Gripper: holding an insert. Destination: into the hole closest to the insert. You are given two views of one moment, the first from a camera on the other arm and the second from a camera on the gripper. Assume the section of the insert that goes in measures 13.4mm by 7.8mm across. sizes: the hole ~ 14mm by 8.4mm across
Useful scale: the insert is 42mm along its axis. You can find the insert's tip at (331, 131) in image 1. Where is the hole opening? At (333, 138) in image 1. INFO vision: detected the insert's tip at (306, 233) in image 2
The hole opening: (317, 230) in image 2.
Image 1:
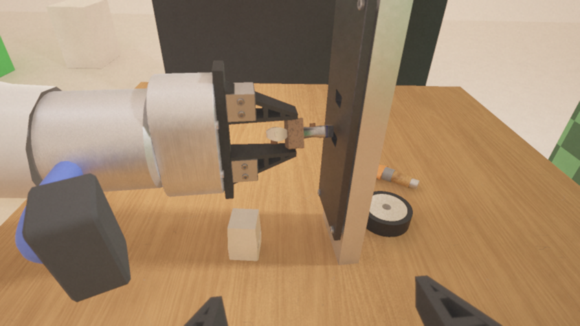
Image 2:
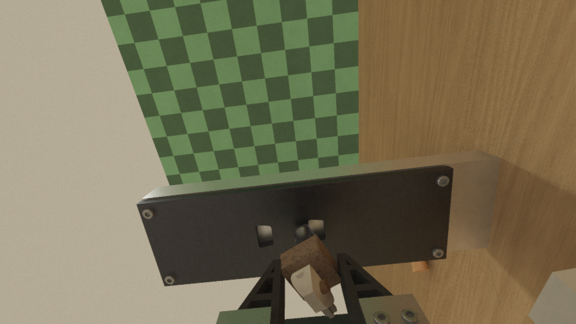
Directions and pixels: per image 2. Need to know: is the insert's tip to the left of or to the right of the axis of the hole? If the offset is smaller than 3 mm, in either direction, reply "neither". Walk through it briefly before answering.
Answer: Tip at (306, 233), hole at (317, 230)
Gap along the axis ≈ 2.6 mm
Pushed straight in, it lands at (306, 231)
Its miss has a component of 11.0 px left
Scale that way ≈ 1.87 px/mm
Offset = 11.0 / 1.87 = 5.9 mm
So: left

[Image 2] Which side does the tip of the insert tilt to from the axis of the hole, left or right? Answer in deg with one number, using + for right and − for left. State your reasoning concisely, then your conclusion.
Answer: Tip at (306, 233)
30 mm back along its center line: (311, 276)
If it were straight, that would be at (311, 276)
The difference has a component of 0.0 px left
At about 2.45 px/mm, that's 0.0 / 2.45 = 0.0 mm
Its rear end leans asin(0.0 / 30) = 0° that way
So: 0

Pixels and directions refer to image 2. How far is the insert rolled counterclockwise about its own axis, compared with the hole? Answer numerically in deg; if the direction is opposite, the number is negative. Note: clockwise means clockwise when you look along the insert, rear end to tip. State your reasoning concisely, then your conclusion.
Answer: Across its tip, its midline runs from (300, 237) to (312, 230)
Matched to the hole, that would run from (299, 234) to (313, 233)
So it's rolled about 27° counterclockwise
So: 27
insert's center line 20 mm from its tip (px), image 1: (301, 132)
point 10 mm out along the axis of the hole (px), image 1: (319, 139)
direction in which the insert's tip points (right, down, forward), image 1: [0.99, -0.06, 0.13]
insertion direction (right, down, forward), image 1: [0.99, -0.06, 0.13]
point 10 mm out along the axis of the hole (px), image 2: (319, 242)
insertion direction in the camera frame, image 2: [0.00, -0.30, 0.95]
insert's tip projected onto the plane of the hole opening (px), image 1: (335, 130)
